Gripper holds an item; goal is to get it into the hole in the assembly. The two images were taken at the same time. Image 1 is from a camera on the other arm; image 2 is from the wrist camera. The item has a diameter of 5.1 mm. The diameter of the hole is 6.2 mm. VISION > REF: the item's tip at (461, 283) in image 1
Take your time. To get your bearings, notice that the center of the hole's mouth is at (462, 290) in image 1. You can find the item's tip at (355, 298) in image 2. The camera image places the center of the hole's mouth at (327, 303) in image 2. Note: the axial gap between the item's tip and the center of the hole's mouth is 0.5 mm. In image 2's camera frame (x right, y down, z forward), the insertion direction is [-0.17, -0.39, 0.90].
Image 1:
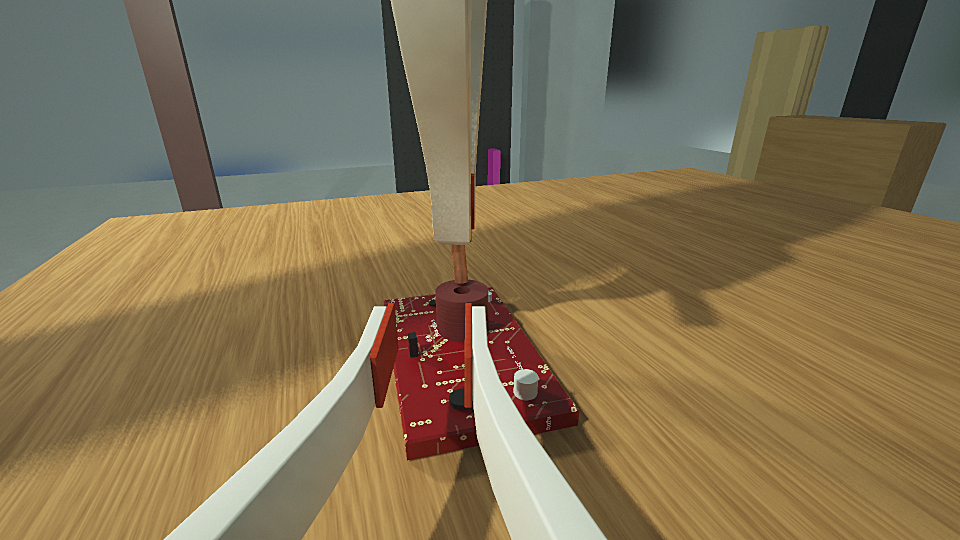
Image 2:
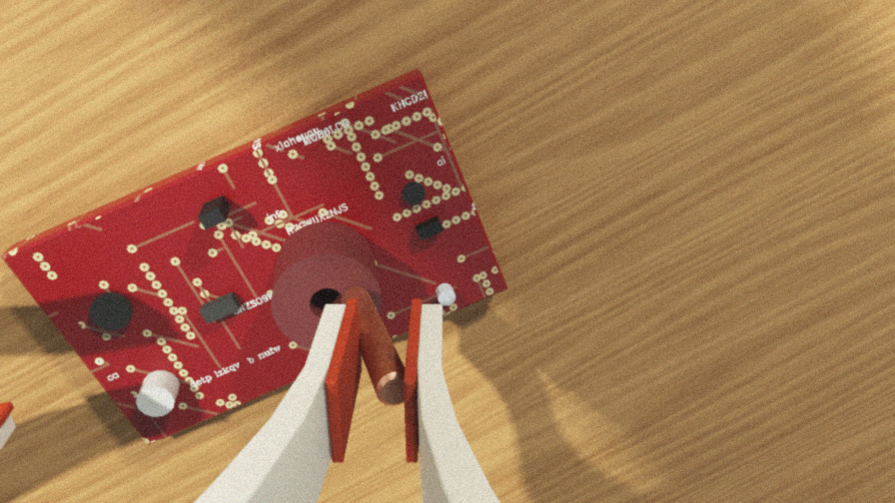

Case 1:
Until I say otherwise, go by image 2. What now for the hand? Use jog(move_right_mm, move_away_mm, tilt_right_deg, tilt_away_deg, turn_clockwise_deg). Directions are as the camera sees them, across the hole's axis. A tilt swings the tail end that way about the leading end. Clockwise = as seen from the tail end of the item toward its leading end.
jog(-5.0, 0.9, -6, 5, 0)
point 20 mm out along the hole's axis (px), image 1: (460, 238)
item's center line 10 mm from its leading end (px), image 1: (459, 257)
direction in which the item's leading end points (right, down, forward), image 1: [0.08, 0.96, 0.28]
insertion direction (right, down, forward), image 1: [0.01, 0.92, 0.40]
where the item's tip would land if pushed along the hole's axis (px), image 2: (355, 297)
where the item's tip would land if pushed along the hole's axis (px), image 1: (461, 284)
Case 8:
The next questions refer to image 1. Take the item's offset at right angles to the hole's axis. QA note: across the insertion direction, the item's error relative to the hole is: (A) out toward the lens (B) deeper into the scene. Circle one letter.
B
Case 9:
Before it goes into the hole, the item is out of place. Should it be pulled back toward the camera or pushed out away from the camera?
Pulled back
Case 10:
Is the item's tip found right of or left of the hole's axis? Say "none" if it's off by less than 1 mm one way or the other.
none
